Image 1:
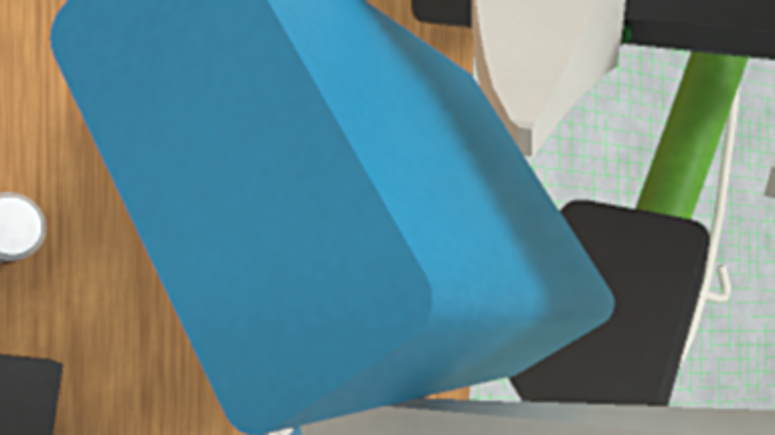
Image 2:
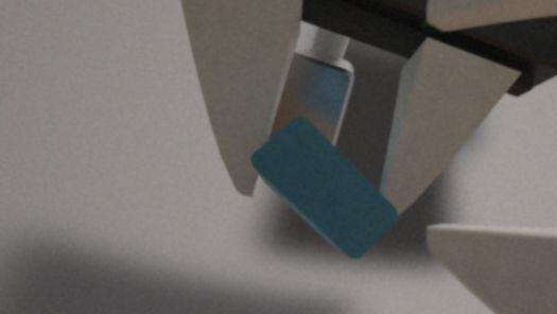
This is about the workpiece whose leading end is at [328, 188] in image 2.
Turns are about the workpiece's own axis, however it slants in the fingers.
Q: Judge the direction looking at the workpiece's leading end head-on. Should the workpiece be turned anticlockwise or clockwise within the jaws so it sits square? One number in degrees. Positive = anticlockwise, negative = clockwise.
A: 31.7
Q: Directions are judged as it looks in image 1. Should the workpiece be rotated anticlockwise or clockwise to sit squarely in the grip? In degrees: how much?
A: clockwise, 31.7 degrees
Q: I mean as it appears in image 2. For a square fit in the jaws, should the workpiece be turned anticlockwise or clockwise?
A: anticlockwise
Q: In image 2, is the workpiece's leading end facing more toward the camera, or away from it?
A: toward
